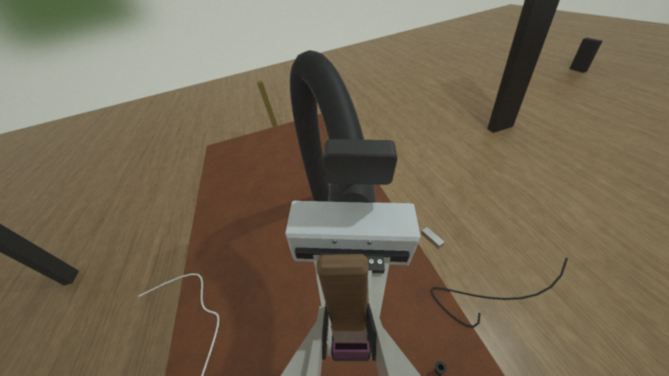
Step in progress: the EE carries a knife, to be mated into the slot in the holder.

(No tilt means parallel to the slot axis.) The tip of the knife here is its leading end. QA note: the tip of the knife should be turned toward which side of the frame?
Left
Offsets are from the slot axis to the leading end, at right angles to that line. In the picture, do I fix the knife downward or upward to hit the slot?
Fix it upward in the picture.
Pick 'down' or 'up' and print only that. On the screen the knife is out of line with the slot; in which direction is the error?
down
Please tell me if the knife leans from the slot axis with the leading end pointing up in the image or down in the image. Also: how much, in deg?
Down, 0.8°
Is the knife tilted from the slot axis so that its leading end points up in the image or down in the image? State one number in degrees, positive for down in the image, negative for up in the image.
0.8
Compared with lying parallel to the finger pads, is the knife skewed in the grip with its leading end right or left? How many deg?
Right, 4.2°
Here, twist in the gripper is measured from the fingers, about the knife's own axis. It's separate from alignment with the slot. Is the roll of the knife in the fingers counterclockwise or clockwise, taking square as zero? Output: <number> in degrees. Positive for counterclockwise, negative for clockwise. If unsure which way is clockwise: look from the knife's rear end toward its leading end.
0.0
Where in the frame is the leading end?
[350, 341]
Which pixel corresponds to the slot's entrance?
[351, 346]
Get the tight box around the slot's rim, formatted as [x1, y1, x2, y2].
[334, 342, 367, 349]
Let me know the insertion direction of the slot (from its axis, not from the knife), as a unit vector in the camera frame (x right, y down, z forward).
[0.03, 0.69, 0.72]
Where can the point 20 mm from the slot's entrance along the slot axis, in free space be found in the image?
[351, 339]
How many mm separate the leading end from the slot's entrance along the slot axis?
Unclear when looking along the axis: roughly 10 to 34 mm. A look from the side would settle it.
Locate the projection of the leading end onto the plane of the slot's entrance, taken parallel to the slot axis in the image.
[350, 348]
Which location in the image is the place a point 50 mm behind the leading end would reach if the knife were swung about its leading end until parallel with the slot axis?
[352, 318]
